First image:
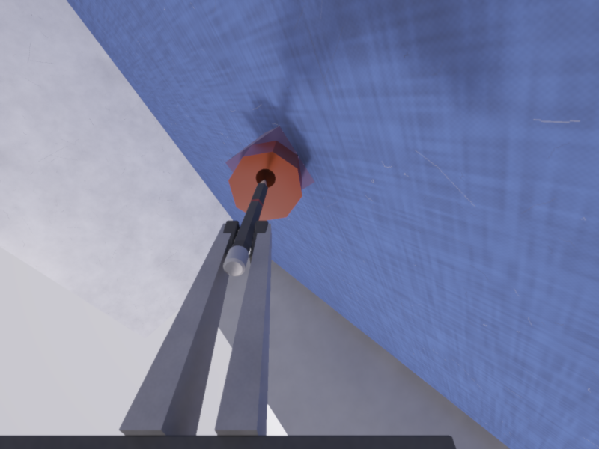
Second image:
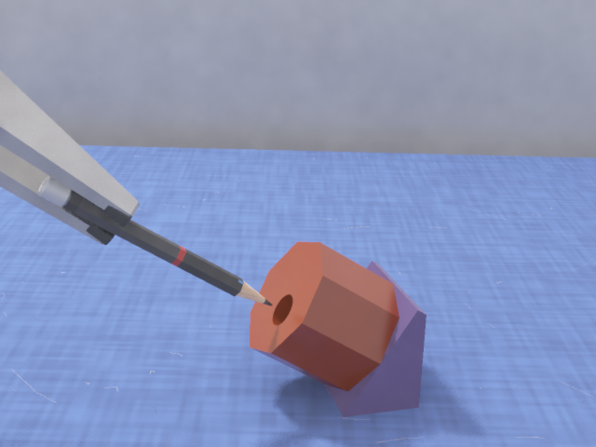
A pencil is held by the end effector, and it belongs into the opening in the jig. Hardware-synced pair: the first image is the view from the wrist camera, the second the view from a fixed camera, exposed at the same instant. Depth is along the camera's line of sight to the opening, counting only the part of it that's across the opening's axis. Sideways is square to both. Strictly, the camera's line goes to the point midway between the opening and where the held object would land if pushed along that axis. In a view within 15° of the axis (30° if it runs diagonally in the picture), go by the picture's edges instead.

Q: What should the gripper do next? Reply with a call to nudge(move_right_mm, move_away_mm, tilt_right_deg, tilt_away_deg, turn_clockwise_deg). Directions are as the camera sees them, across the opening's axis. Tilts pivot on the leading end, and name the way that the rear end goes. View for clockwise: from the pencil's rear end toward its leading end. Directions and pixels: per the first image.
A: nudge(0.2, 0.5, 0, 0, 0)
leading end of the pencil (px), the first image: [264, 180]
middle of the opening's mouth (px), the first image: [265, 178]
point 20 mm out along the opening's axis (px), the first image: [262, 186]
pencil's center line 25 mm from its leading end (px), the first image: [260, 191]
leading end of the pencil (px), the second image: [271, 305]
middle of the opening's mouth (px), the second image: [282, 309]
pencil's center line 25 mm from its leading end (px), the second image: [227, 282]
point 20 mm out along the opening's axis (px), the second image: [247, 291]
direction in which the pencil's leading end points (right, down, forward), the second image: [0.79, 0.46, 0.39]
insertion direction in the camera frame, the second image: [0.80, 0.46, 0.40]
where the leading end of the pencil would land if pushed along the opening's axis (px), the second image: [282, 310]
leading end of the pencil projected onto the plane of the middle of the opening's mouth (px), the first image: [265, 177]

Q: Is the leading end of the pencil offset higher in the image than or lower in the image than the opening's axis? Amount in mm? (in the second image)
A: 0.4 mm lower
